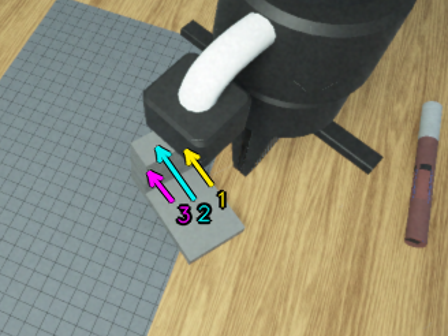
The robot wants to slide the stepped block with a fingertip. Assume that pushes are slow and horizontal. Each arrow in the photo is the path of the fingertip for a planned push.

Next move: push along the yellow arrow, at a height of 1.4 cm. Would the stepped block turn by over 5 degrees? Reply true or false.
true
